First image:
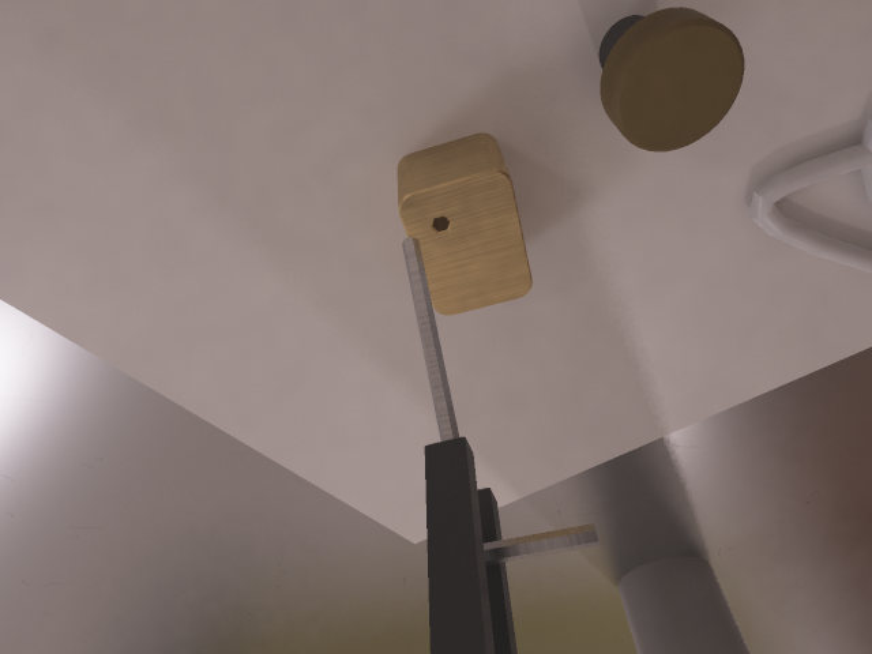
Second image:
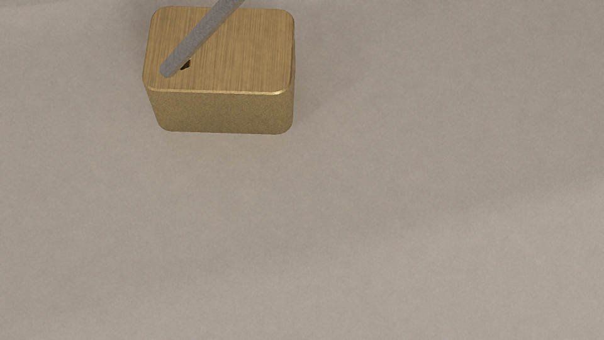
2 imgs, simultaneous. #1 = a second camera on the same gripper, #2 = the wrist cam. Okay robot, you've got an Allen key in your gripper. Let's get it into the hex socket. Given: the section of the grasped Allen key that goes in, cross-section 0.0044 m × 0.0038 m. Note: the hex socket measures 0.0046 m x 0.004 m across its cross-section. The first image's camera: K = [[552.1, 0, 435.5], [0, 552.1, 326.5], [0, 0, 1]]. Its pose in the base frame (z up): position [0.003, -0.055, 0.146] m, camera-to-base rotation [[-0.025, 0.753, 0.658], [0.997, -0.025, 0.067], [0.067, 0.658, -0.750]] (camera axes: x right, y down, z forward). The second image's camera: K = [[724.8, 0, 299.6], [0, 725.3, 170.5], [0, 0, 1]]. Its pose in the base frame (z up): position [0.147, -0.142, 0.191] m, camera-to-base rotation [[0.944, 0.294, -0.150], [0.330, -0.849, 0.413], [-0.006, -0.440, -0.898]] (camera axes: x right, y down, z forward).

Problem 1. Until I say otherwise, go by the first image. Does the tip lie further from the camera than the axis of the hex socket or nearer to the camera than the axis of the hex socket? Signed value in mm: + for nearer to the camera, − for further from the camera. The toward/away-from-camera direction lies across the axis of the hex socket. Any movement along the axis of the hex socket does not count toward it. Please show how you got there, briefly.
The first image: tip at (410, 240), hex socket at (441, 224)
The second image: tip at (166, 71), hex socket at (182, 62)
Let g be the gap along the axis, d the offset away from the first image's camera, and s the offset to the right in the first image
s ≈ -8.2 mm
In the first image it looks 2.6 mm out along the axis: 0.52 g + 0.86 d + 0.05 s = 2.6
In the second image it looks -1.4 mm out along the axis: 0.58 g - 0.4 d + 0.7 s = -1.4
Solving: g = 7.0 mm, d = -0.7 mm
Answer: +0.7

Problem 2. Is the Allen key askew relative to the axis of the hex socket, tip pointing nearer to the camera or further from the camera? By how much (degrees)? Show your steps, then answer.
If it were straight, the Allen key would be seen about 32° from end-on
It's seen about 66° from end-on
Its tail end leans 66 - 32 = 34° further from the camera, so its tip points nearer to the camera
Answer: Nearer, 34°

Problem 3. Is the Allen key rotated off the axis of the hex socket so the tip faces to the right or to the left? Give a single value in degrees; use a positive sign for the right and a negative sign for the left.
-6

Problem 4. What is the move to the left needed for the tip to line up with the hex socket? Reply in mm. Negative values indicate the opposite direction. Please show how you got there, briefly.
Tip at (410, 240), hex socket at (441, 224)
Gap along the axis ≈ 7.0 mm
Pushed straight in, it lands at (409, 225)
Its miss has a component of 32.2 px to the left
Scale that way ≈ 3.9 px/mm
Offset = 32.2 / 3.9 = 8.3 mm
Answer: -8.3
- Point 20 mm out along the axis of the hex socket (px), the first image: (447, 270)
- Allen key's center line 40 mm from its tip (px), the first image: (442, 399)
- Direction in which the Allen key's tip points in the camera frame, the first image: [-0.20, -0.95, 0.26]
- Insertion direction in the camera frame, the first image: [-0.07, -0.66, 0.75]
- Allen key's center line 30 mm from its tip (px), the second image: (218, 14)
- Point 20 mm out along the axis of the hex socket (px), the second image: (170, 16)
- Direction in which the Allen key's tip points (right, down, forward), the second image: [-0.55, 0.34, 0.76]
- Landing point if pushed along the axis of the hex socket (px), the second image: (170, 86)
